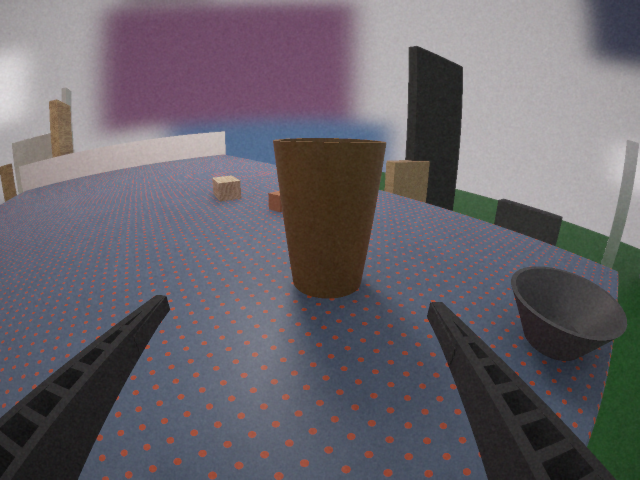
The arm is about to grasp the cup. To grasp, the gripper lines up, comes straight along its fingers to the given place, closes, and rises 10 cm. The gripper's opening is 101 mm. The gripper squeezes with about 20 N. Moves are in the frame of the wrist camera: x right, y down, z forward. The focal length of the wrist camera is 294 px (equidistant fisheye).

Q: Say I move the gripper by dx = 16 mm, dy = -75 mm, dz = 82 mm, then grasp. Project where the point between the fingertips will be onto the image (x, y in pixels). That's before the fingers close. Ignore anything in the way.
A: (329, 163)

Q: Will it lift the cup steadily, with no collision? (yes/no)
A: yes
